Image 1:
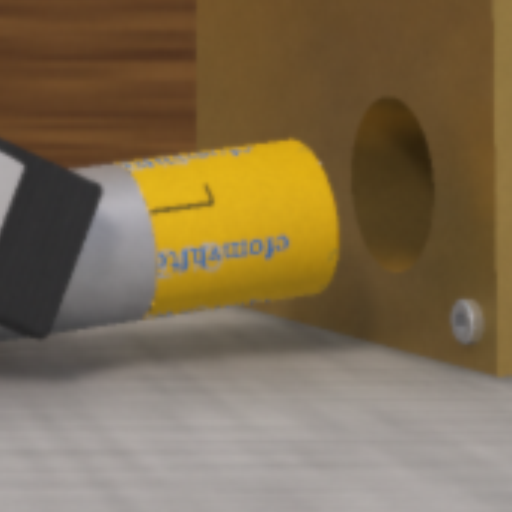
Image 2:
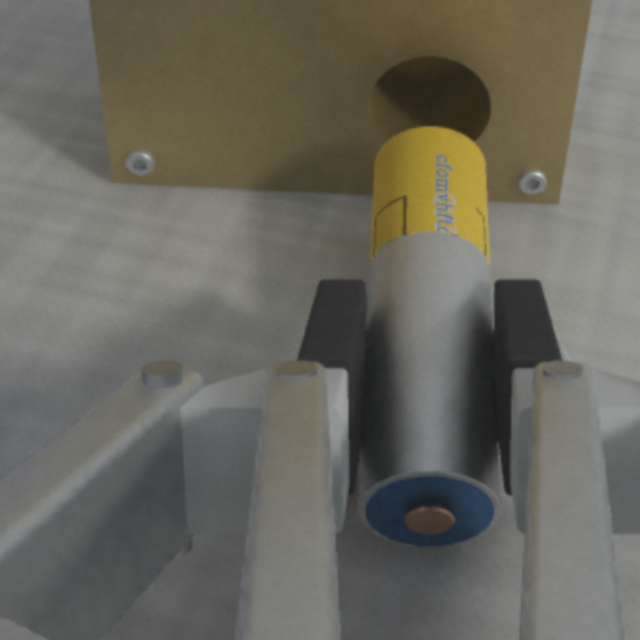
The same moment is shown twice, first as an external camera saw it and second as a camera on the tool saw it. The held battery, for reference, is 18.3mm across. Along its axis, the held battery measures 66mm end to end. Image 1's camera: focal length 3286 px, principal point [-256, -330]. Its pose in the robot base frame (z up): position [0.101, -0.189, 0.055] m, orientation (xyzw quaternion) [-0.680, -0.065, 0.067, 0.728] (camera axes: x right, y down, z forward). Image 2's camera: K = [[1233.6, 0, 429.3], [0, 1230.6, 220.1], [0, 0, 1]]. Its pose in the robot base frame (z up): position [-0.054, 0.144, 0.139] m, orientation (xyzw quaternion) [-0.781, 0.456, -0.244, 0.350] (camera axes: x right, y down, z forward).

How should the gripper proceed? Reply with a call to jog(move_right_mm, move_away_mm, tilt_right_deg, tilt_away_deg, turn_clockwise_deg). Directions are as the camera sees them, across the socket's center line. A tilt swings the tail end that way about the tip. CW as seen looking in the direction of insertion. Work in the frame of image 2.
jog(0.0, -3.5, 0, -6, 0)
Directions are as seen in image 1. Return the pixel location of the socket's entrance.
[391, 184]
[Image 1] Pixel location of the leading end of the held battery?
[304, 216]
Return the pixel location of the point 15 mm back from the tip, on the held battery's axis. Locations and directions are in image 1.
[190, 232]
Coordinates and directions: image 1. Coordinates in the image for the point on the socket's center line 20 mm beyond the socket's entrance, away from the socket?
[240, 187]
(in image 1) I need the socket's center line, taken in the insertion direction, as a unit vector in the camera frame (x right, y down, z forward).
[0.96, 0.02, 0.29]
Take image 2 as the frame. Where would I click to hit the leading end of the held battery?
[429, 167]
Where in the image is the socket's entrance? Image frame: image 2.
[429, 108]
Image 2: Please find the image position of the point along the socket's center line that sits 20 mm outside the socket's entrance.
[429, 180]
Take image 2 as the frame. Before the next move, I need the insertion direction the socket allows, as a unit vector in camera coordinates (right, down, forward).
[0.00, -0.64, 0.77]
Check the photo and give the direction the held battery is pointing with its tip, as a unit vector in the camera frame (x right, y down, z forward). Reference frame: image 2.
[0.00, -0.71, 0.70]
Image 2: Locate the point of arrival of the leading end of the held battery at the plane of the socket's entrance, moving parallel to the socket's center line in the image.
[430, 125]
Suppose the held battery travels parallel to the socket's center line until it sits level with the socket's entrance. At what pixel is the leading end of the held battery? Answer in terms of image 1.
[392, 213]
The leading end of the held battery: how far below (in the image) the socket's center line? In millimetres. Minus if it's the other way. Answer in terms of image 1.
3.5
